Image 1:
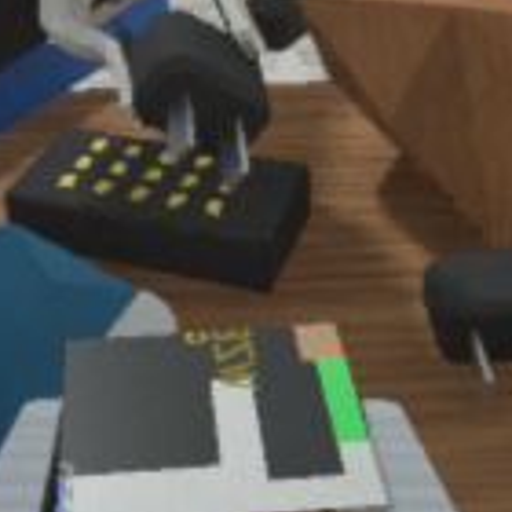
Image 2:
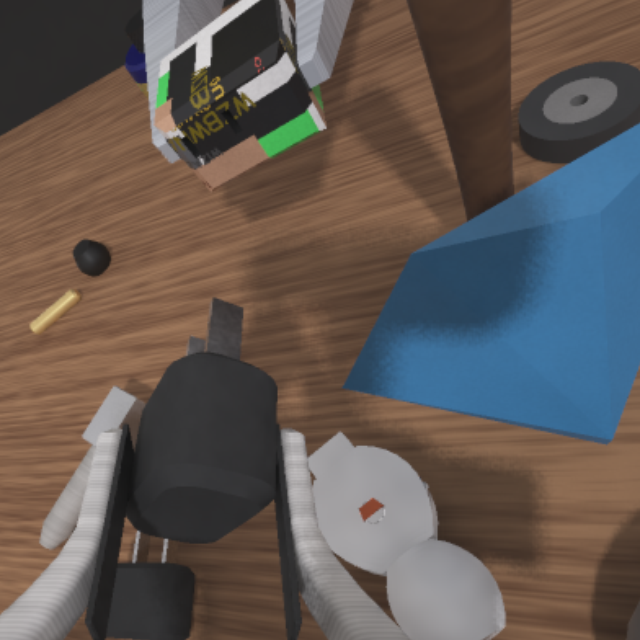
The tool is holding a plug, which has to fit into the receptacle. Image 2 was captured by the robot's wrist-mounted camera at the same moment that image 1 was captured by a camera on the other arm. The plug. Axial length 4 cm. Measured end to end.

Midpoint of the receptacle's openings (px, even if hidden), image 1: (246, 371)
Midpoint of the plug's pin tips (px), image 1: (210, 167)
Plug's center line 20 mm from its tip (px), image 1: (202, 106)
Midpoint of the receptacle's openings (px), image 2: (211, 134)
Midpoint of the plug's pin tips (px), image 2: (214, 323)
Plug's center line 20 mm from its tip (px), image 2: (205, 407)
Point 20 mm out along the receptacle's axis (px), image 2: (210, 188)
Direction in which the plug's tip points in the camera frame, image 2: [0.08, -0.81, 0.58]
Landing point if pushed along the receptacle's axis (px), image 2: (216, 141)
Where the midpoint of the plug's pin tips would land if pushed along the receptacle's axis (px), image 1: (246, 384)

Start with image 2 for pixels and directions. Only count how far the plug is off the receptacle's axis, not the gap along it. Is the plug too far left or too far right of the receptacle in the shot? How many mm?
Right, 1.3 mm

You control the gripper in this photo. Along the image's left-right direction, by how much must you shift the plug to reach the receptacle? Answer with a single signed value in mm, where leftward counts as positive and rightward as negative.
+1.3 mm

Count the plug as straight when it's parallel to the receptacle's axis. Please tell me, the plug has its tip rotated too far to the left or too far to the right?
Too far to the right.

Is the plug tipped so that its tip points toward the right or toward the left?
Its tip points toward the right.

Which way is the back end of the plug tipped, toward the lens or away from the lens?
Toward the lens

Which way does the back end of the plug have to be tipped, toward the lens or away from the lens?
Away from the lens

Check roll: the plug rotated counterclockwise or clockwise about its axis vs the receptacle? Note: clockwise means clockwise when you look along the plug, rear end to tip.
Counterclockwise

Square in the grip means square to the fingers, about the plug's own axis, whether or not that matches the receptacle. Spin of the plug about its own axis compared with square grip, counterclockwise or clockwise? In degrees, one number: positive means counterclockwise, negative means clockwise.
-23

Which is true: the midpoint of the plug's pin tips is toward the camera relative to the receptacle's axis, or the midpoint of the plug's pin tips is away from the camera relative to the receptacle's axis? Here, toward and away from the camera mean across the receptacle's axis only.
Away

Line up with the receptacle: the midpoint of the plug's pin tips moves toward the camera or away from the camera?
Toward
